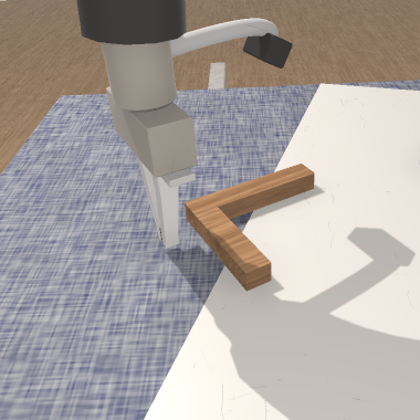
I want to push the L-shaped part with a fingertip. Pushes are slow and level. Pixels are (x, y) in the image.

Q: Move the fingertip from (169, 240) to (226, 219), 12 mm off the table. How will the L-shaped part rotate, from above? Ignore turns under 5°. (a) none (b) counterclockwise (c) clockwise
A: a
